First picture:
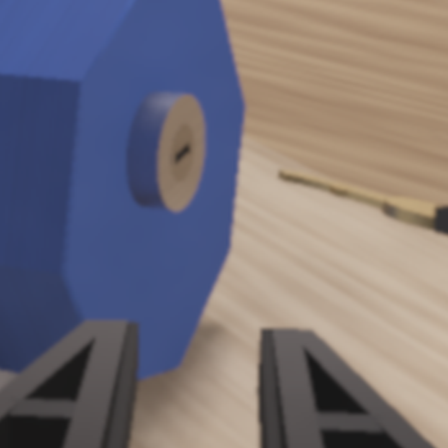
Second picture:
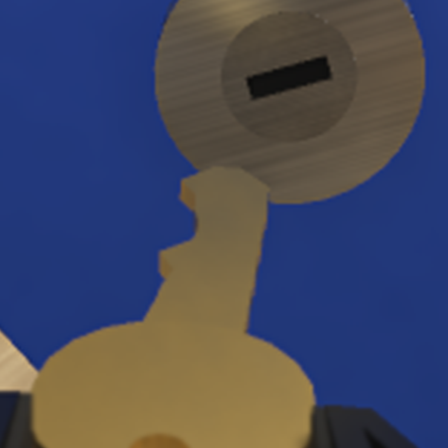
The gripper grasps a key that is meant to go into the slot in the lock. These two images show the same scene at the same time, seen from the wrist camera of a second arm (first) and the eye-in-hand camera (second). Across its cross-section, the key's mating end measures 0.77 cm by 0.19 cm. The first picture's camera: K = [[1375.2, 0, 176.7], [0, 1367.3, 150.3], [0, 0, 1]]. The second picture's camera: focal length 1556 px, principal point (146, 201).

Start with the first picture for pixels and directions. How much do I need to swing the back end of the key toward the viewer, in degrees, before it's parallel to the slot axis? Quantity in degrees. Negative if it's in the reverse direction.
-3.8
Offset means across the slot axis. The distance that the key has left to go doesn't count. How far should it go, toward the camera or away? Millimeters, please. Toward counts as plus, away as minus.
-5.4 mm
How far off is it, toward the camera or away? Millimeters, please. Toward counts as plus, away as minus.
+5.4 mm
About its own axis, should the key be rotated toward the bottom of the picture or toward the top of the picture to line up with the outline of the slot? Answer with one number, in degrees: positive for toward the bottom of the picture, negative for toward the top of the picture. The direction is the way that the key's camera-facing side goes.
18.9
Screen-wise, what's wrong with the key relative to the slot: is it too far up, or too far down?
It's too far down on the screen.
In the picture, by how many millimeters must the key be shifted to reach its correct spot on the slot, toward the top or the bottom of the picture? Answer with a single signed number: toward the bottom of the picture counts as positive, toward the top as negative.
-2.2 mm
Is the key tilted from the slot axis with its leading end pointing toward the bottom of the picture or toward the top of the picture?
up
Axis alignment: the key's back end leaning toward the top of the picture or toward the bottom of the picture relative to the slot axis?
down
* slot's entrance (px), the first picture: (182, 153)
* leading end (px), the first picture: (280, 173)
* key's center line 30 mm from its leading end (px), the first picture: (408, 209)
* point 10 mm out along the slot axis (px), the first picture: (222, 157)
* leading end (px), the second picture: (227, 177)
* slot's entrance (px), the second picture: (288, 77)
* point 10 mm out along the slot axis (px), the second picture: (290, 107)
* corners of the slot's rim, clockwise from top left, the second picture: (245, 77), (326, 54), (332, 78), (252, 100)
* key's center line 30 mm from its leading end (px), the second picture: (180, 378)
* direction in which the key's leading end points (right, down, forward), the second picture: [0.15, -0.48, 0.86]
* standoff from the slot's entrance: 25.9 mm
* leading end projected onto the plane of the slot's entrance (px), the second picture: (233, 90)
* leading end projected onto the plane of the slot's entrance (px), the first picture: (172, 161)
